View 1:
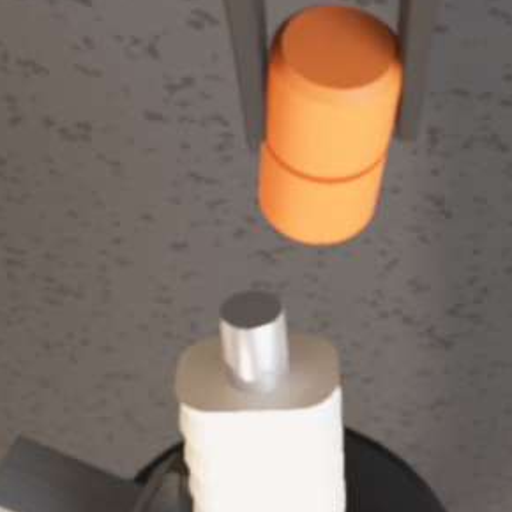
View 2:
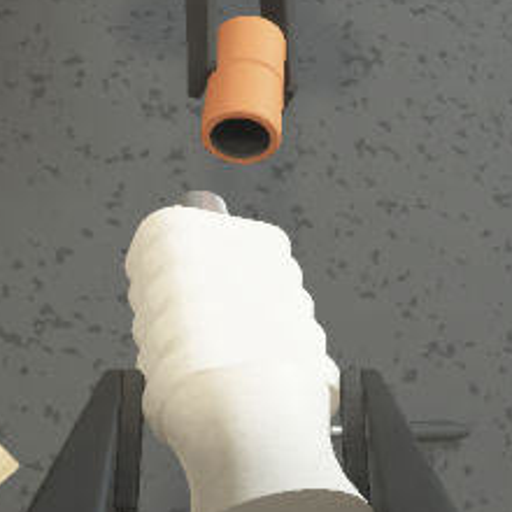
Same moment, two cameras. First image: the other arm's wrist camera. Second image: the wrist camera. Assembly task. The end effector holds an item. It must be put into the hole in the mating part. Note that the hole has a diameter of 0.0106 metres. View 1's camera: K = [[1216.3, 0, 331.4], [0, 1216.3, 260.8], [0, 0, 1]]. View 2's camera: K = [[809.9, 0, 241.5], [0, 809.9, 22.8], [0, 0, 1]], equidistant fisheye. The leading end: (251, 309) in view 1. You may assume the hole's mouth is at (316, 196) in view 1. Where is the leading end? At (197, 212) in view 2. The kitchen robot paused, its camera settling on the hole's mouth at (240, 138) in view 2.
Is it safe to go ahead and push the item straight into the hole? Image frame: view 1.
Not yet. Swing the item's rear end 9 deg left and 20 deg farther from the camera, pivoting on its leading end. Move the item 7.2 mm right and 4.8 mm farther from the camera. Then guide it straight in.
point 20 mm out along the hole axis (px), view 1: (305, 275)
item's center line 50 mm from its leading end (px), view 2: (257, 455)
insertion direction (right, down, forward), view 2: [0.07, -0.63, 0.77]
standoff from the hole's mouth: 23.3 mm
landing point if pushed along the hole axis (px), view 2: (211, 112)
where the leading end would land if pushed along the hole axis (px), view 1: (258, 219)

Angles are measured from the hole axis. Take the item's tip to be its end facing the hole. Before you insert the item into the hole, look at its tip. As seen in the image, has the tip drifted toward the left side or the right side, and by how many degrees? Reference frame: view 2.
The left side, 13 degrees

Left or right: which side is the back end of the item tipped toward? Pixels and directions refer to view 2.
Right
